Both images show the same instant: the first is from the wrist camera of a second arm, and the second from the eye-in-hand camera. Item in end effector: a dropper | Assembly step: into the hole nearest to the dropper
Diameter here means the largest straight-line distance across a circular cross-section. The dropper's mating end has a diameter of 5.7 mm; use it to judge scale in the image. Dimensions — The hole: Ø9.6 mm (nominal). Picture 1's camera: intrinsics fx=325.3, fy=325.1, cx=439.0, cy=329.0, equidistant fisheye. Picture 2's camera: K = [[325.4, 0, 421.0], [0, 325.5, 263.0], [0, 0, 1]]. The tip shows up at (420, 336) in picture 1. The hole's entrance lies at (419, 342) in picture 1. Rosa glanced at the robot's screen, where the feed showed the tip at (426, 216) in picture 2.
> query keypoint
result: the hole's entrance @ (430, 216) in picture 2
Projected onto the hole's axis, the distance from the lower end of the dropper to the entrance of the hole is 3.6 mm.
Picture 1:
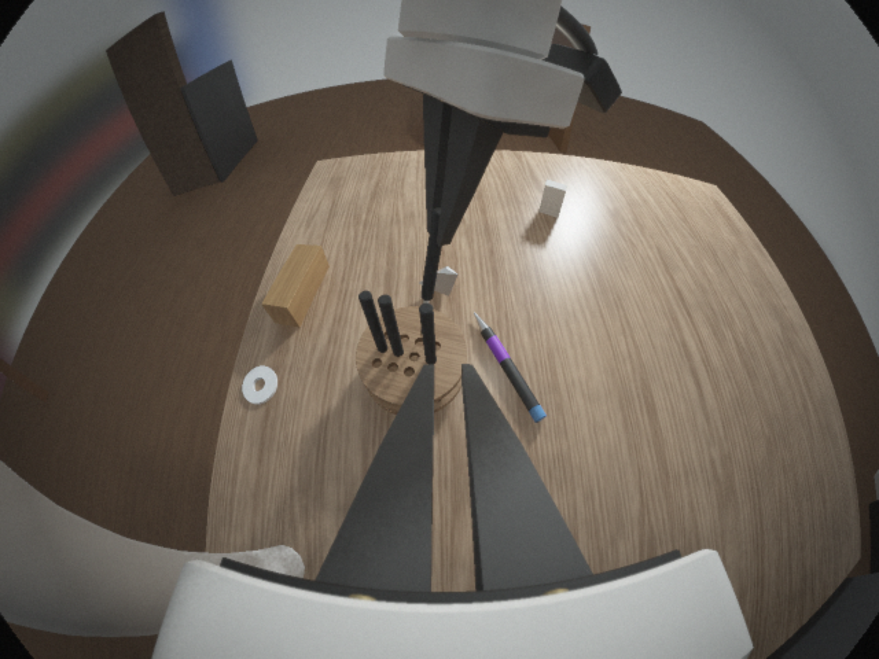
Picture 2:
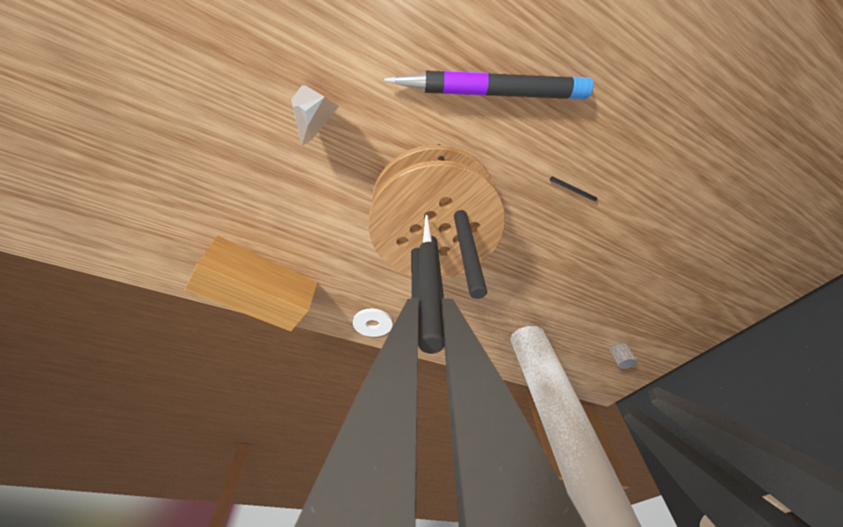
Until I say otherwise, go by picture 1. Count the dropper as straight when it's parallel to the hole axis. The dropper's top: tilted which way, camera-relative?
Away from the camera.
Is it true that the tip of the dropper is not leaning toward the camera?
No
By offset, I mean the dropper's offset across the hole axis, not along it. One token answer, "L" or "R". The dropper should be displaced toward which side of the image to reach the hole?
L
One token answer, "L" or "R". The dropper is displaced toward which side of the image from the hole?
R
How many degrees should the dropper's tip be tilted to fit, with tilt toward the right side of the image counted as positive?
10.0°
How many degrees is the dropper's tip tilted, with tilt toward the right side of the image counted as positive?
-10.0°
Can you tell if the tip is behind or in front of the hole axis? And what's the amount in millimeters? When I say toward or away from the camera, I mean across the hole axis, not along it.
Behind, 4 mm
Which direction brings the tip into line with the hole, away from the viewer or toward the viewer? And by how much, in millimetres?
Toward, 4 mm
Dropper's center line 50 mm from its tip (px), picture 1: (426, 297)
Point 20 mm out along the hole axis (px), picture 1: (418, 330)
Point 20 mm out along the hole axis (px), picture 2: (432, 232)
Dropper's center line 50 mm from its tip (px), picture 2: (427, 247)
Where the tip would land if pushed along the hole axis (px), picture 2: (426, 213)
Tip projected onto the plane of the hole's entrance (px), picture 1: (421, 338)
